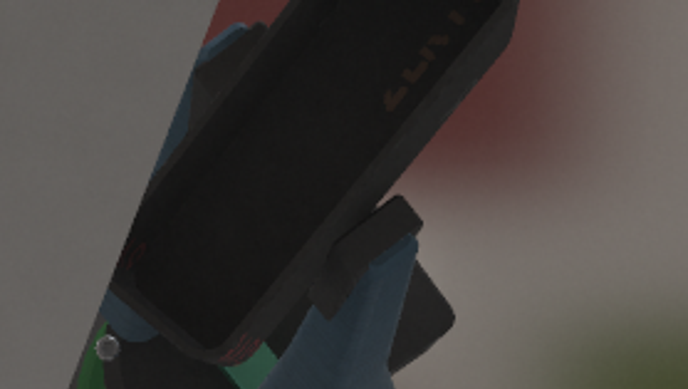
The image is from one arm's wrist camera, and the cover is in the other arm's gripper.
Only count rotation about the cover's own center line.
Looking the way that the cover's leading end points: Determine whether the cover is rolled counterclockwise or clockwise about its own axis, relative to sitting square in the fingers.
Clockwise
